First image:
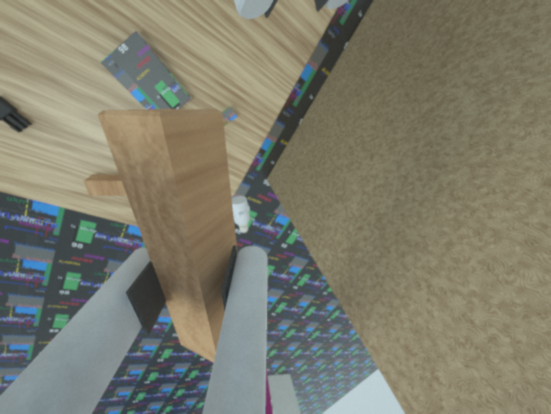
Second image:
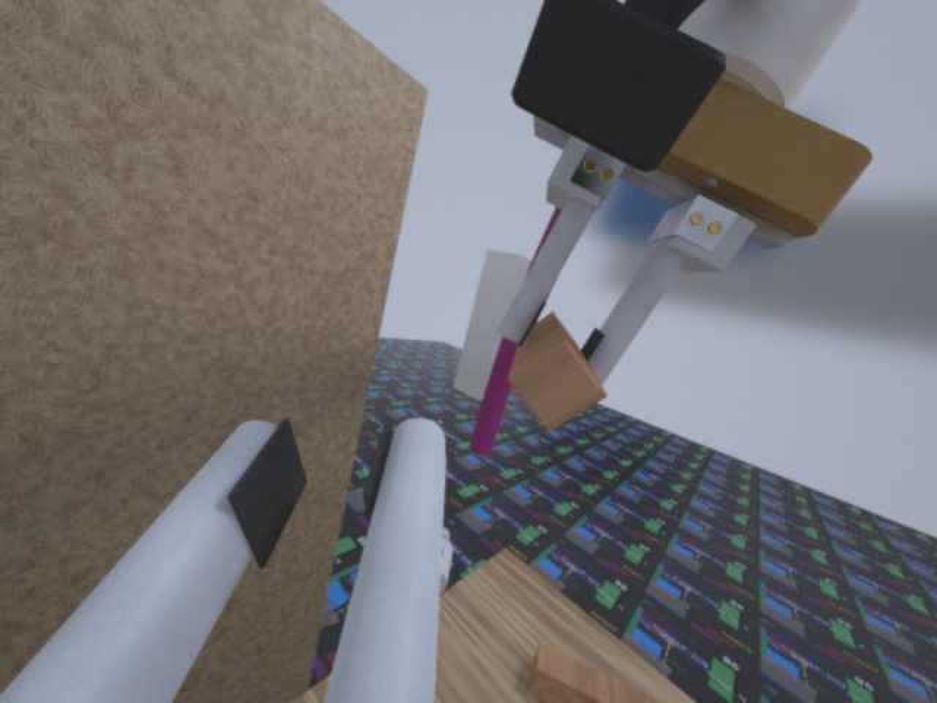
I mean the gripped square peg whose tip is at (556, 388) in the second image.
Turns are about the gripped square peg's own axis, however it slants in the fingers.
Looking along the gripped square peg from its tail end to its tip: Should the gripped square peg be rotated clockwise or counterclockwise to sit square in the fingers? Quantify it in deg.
24 degrees clockwise
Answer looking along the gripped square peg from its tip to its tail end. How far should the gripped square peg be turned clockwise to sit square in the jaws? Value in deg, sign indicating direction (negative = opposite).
-24
